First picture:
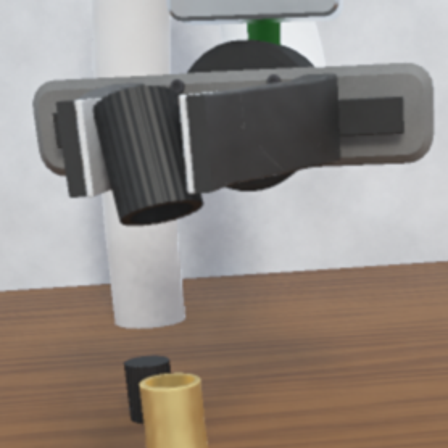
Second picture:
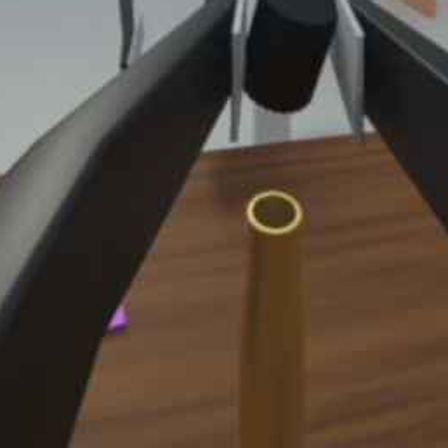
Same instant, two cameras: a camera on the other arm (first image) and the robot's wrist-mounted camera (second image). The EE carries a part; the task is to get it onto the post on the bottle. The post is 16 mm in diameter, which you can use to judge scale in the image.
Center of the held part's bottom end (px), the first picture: (161, 213)
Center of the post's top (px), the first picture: (170, 381)
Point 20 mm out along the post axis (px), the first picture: (162, 305)
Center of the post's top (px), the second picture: (274, 211)
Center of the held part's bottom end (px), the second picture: (275, 80)
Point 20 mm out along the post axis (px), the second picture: (275, 142)
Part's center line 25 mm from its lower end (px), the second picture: (298, 5)
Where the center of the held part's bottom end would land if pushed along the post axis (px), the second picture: (273, 232)
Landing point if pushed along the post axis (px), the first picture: (178, 373)
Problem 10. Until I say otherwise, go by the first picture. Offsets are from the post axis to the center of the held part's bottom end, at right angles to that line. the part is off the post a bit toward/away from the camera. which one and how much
away, 7 mm
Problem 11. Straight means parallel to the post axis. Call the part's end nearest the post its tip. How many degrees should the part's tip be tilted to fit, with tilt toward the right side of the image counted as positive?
-8°
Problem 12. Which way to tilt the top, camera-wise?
Toward the camera.
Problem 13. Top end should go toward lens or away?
toward
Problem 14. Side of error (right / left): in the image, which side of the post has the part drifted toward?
Right
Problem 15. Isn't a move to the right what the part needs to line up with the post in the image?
No
